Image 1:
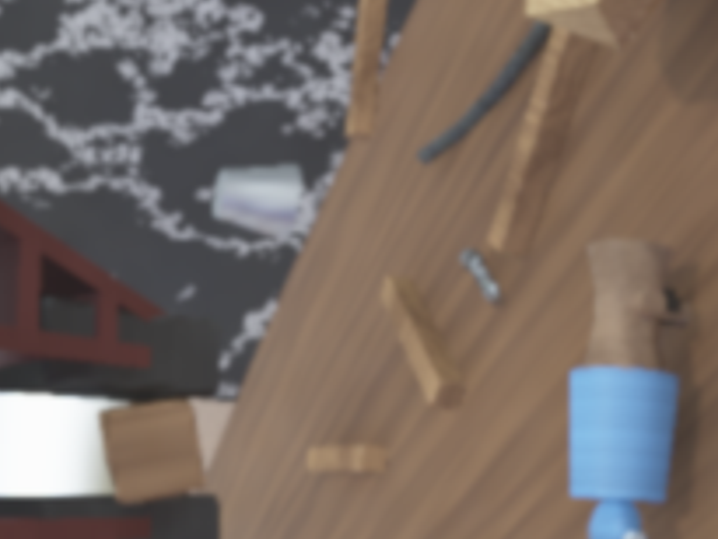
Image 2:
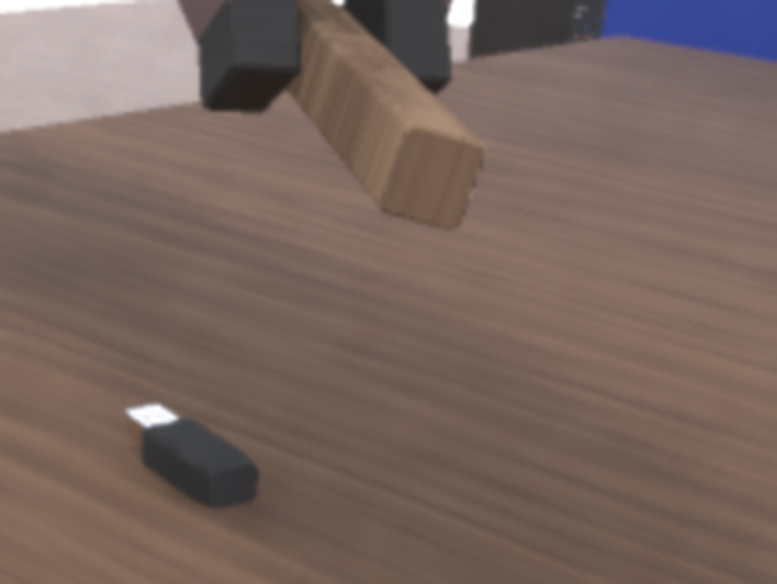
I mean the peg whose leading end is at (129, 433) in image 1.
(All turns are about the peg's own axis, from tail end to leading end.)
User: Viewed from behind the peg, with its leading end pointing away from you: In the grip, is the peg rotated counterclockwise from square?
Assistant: yes
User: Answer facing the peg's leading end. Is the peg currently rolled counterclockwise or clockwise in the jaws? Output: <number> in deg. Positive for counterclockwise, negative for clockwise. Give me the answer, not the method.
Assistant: -10
